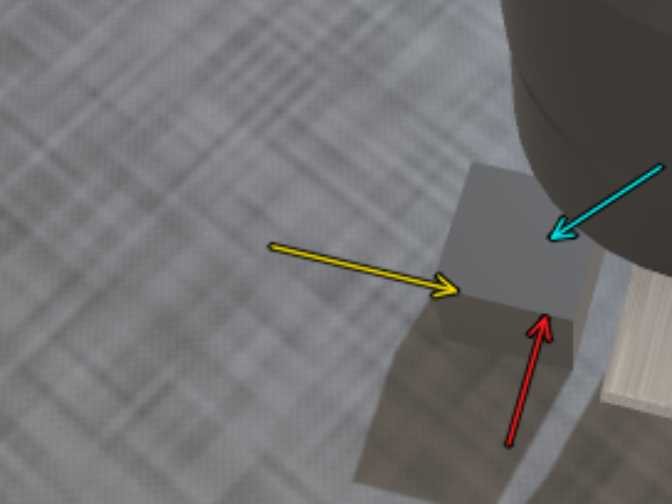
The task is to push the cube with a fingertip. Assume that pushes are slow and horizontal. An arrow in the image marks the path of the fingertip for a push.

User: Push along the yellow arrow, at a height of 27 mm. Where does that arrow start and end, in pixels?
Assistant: From [271, 246] to [455, 290]

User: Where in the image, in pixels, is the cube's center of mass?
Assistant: [523, 268]

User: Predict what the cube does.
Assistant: It slides, and turns counterclockwise by about 10° (seen from above).
